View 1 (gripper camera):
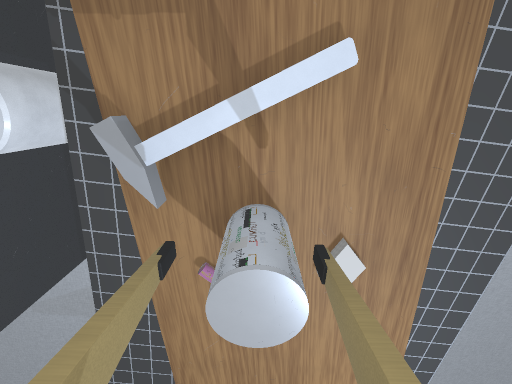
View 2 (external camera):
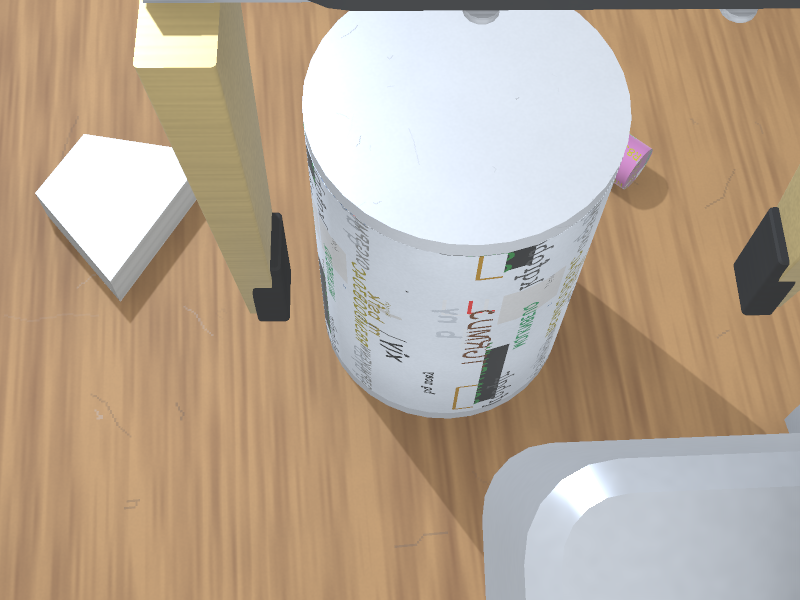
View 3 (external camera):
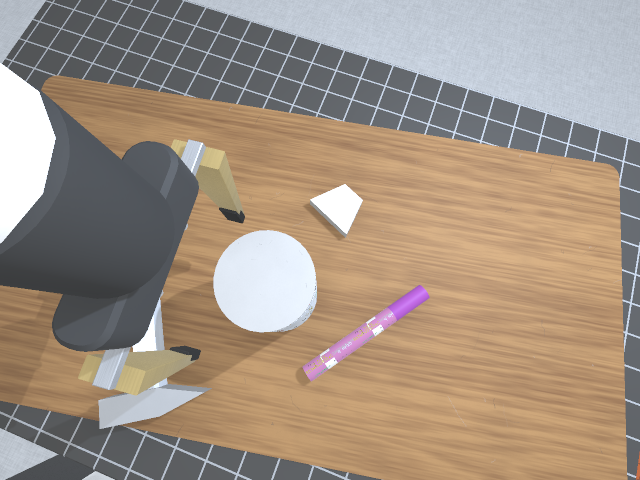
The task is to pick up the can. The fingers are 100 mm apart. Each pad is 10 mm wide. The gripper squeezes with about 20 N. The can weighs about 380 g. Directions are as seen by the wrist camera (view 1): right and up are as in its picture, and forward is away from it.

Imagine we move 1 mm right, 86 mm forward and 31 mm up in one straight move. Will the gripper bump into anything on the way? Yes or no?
Yes

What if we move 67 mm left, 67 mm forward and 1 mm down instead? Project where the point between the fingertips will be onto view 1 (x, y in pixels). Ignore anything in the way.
(183, 233)

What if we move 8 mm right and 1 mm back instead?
(256, 250)

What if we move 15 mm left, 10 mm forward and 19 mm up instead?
(225, 221)

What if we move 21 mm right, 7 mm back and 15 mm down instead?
(273, 275)
